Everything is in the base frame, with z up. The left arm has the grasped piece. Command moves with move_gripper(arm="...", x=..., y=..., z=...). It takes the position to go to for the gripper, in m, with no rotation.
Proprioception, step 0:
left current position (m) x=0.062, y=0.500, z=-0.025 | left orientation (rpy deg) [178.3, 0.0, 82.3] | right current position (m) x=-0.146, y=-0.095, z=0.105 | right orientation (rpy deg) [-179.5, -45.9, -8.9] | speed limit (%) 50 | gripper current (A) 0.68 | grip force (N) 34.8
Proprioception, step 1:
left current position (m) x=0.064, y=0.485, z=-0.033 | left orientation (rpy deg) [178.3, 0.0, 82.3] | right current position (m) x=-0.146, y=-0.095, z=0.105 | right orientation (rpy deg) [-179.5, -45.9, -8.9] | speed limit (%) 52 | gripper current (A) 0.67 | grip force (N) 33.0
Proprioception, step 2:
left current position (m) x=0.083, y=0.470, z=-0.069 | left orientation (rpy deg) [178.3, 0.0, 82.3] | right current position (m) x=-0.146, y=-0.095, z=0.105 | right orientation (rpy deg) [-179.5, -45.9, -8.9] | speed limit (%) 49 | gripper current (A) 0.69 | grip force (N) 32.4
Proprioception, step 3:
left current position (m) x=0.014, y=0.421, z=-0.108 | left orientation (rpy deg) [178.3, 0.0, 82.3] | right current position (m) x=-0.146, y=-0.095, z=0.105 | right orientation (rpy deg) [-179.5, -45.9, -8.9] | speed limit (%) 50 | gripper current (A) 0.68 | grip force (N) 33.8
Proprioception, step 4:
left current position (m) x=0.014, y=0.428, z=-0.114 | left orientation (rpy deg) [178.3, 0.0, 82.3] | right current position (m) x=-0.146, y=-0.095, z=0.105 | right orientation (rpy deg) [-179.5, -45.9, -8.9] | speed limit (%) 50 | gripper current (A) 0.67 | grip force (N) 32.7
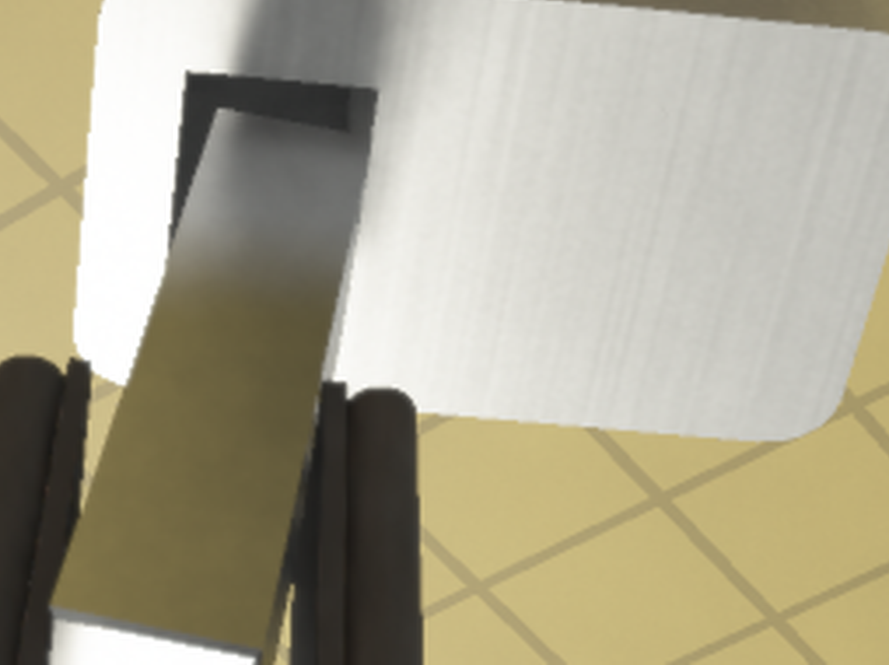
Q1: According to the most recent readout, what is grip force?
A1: 32.7 N

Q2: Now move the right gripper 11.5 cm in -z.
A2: move_gripper(arm="right", x=-0.146, y=-0.095, z=-0.010)
